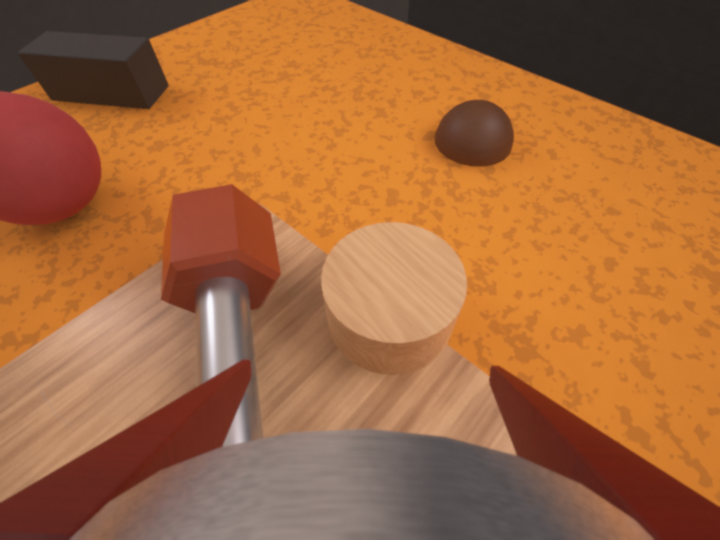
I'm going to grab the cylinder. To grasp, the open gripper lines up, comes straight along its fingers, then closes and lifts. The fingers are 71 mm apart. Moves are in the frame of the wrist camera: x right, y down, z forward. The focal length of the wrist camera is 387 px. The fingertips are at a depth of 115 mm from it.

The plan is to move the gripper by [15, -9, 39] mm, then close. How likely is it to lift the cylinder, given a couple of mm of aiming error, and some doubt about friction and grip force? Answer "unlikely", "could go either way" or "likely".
unlikely
